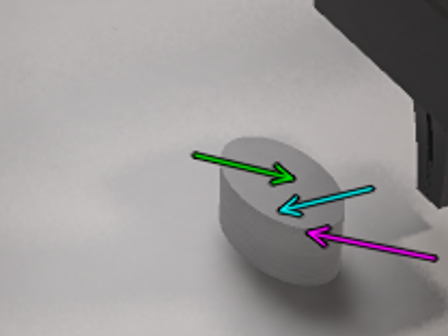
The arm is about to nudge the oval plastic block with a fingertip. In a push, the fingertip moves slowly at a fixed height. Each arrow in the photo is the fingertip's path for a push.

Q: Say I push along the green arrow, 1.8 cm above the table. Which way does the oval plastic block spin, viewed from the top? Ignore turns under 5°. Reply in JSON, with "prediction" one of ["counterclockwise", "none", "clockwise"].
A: {"prediction": "clockwise"}
